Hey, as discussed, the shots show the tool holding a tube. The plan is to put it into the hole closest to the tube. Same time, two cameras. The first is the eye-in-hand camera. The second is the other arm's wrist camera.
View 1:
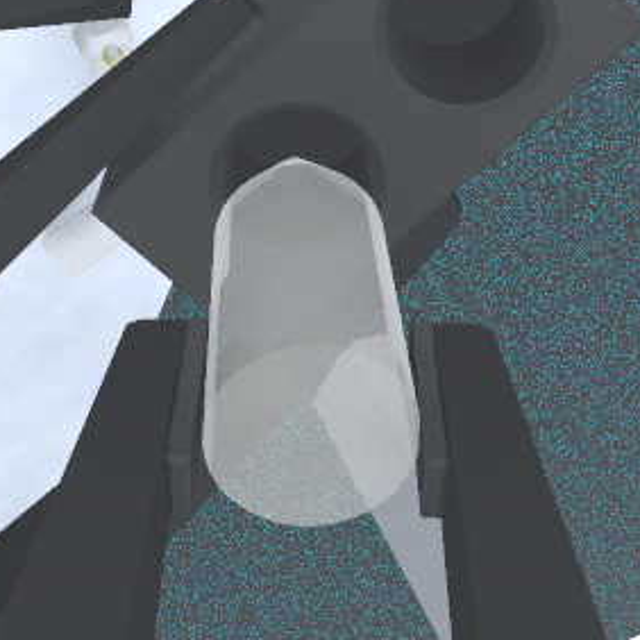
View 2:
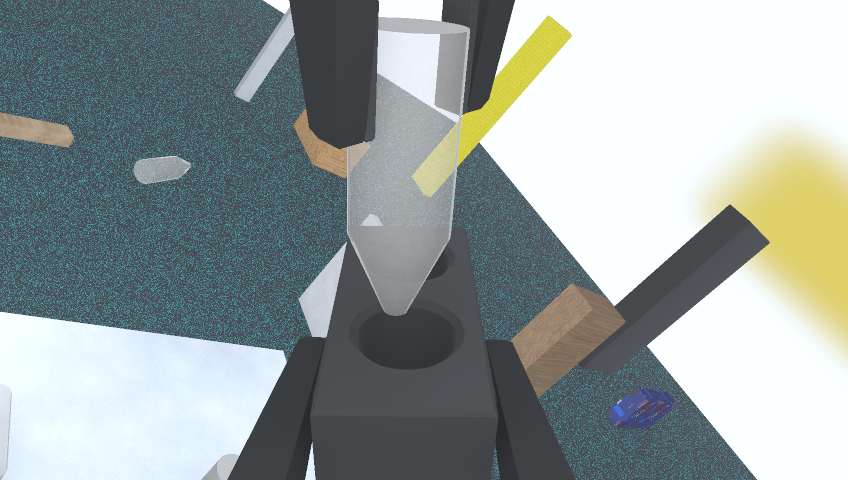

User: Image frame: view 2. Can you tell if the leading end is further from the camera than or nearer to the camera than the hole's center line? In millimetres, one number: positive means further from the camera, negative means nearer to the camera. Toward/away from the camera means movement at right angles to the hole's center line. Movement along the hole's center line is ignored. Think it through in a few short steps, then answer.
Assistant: View 2: leading end at [395, 308], hole at [407, 330]
View 1: leading end at [295, 175], hole at [297, 184]
Let g be the gap along the axis, d the offset away from view 2's camera, and s the offset to the right in view 2
s ≈ -2.3 mm
In view 2 it looks 4.0 mm out along the axis: 0.79 g + 0.61 d + 0.01 s = 4.0
In view 1 it looks -1.1 mm out along the axis: 0.43 g - 0.66 d + 0.62 s = -1.1
Solving: g = 3.6 mm, d = 1.9 mm
So: +1.9
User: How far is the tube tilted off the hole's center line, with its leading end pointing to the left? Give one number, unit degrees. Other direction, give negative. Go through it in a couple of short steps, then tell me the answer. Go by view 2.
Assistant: Leading end at [395, 308]
50 mm back along its center line: [408, 28]
If it were straight, that would be at [397, 29]
The difference has a component of 11.5 px to the right
At about 6.76 px/mm, that's 11.5 / 6.76 = 1.7 mm
Its back end leans asin(1.7 / 50) = 2° that way, so its leading end points to the left
So: +2
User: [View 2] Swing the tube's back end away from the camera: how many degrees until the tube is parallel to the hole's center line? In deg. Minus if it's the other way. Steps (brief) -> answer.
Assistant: If it were straight, the tube would be seen about 55° from end-on
It's seen about 56° from end-on
Its back end leans 56 - 55 = 1° further from the camera, so its leading end points nearer to the camera
So: -1
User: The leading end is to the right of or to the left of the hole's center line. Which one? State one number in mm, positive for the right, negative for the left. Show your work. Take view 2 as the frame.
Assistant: Leading end at [395, 308], hole at [407, 330]
Gap along the axis ≈ 3.6 mm
Pushed straight in, it lands at [395, 324]
Its miss has a component of 11.9 px to the left
Scale that way ≈ 5.27 px/mm
Offset = 11.9 / 5.27 = 2.3 mm
So: -2.3
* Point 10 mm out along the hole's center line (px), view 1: [296, 222]
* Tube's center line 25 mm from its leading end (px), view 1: [302, 282]
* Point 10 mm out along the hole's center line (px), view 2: [407, 286]
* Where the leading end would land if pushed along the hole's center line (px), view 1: [295, 162]
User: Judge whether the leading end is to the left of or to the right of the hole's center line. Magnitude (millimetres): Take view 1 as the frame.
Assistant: 0.3 mm left
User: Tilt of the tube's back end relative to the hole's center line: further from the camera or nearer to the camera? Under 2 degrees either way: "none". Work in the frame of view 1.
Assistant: none
